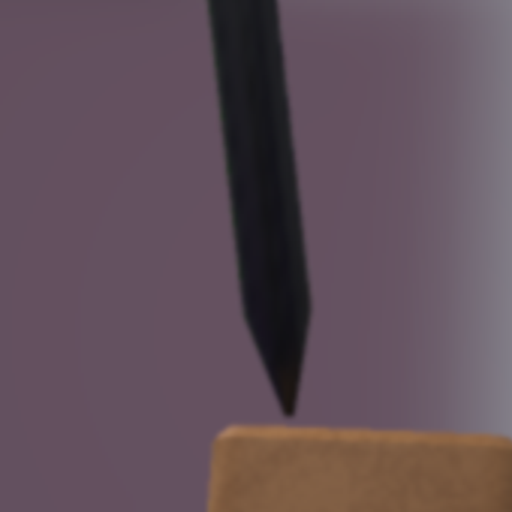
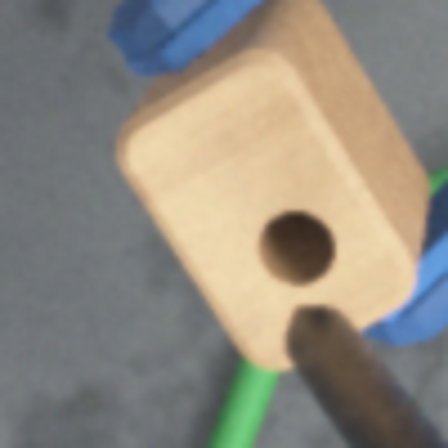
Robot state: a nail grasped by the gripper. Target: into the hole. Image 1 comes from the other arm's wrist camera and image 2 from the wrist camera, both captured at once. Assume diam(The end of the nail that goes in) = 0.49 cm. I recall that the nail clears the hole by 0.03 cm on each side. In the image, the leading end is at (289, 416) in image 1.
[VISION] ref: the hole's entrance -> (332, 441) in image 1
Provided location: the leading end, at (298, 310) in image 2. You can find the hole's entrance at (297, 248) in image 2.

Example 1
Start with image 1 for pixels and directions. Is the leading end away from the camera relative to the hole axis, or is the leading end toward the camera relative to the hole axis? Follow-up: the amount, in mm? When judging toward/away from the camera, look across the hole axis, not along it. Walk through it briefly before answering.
Image 1: leading end at (289, 416), hole at (332, 441)
Image 2: leading end at (298, 310), hole at (297, 248)
Let g be the gap along the axis, d the offset away from image 1's camera, and s the offset to the right in image 1
s ≈ -3.0 mm
In image 1 it looks 1.6 mm out along the axis: 0.99 g - 0.15 d = 1.6
In image 2 it looks 4.0 mm out along the axis: 0.29 g + 0.83 d - 0.48 s = 4.0
Solving: g = 2.0 mm, d = 2.4 mm
Answer: 2.4 mm away
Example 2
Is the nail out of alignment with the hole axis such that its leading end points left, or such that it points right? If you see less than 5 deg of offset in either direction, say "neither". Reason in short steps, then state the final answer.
Leading end at (289, 416)
20 mm back along its center line: (257, 130)
If it were straight, that would be at (308, 144)
The difference has a component of 50.0 px left
At about 14.12 px/mm, that's 50.0 / 14.12 = 3.5 mm
Its tail end leans asin(3.5 / 20) = 10° that way, so its leading end points right
Answer: Right
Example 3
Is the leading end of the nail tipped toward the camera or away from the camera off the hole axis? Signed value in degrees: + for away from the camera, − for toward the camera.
+13
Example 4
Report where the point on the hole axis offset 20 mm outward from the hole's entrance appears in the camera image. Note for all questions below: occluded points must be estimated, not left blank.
(349, 162)
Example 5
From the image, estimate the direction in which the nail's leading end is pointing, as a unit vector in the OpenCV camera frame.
[0.11, 0.99, 0.02]
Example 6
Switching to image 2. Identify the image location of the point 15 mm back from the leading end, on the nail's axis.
(345, 375)
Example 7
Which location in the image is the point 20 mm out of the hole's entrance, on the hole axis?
(266, 337)
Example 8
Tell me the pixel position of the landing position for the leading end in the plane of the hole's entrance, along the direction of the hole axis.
(300, 302)
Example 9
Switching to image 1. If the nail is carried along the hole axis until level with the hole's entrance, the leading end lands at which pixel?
(287, 444)
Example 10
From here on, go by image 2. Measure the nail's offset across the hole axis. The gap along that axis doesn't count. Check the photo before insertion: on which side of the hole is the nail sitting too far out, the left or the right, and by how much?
The right, 1.4 mm
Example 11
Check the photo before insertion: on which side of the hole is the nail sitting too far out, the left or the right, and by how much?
The right, 1.4 mm
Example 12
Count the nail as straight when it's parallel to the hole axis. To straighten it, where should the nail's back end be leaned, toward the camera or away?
It should be leaned away from the camera.
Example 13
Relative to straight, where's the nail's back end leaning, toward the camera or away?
It's leaning toward the camera.
